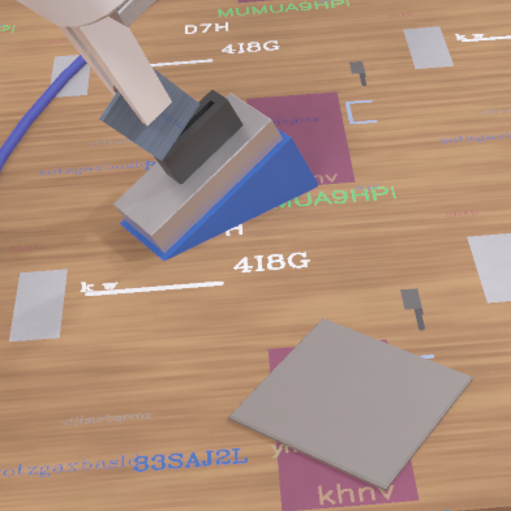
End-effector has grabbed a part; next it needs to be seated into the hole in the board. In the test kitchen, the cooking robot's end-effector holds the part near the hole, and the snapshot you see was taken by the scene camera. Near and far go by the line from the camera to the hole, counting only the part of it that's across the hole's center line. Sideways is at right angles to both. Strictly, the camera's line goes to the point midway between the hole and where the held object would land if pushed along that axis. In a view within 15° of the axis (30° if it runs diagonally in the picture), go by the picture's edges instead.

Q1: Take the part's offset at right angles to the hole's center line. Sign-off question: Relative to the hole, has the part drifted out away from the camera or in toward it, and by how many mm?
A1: In toward the camera, 7.7 mm
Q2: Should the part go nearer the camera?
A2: No
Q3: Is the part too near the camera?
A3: Yes
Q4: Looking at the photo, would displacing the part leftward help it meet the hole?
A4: No
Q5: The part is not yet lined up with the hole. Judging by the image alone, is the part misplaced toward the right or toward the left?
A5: Toward the left
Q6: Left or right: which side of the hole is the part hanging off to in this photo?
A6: left
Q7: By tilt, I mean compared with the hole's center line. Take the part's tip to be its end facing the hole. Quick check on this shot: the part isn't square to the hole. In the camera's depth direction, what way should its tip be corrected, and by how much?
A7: Toward the camera, 4°
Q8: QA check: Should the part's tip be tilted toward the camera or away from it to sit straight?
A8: The tip should be tilted 4° toward the camera.
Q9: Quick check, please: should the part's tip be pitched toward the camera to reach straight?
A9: Yes
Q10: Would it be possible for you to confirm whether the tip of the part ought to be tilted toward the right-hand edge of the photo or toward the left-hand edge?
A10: It ought to be tilted toward the left-hand edge.
